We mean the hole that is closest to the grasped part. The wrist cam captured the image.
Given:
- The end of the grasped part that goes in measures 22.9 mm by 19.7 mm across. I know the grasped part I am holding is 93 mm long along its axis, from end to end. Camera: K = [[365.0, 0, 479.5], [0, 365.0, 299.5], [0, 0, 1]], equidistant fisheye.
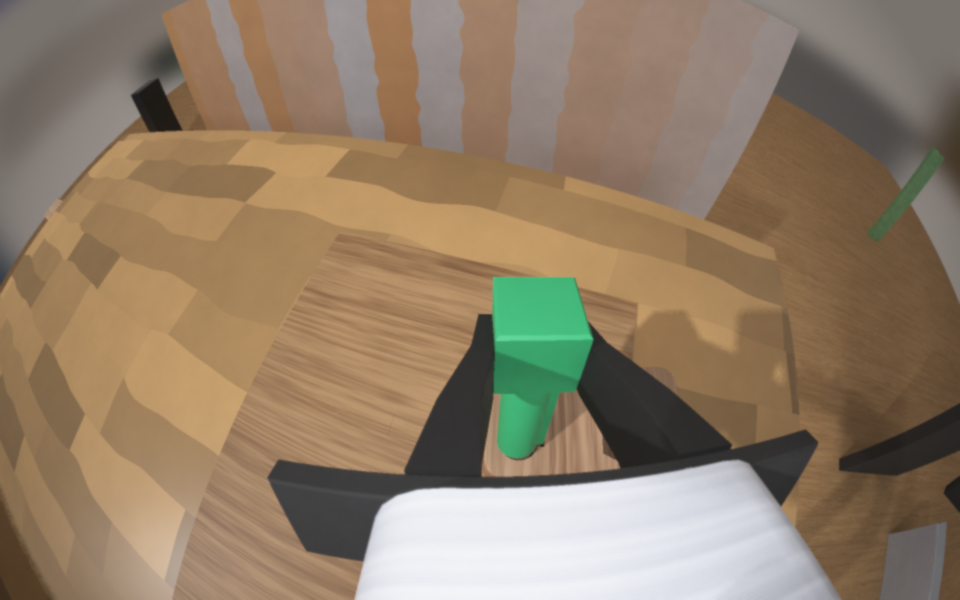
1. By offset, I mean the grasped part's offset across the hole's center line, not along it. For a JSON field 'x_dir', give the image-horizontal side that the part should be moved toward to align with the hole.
right

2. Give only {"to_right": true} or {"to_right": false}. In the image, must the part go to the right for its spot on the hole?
{"to_right": true}

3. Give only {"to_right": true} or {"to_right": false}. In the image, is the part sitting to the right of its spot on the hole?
{"to_right": false}

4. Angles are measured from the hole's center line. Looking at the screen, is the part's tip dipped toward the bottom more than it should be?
Yes

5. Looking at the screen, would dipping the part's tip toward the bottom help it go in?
No

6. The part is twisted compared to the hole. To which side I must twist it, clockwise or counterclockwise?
Clockwise

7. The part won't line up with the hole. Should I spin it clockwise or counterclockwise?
Spin it 3° clockwise.

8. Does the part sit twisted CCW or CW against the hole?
It sits twisted 3° CCW.
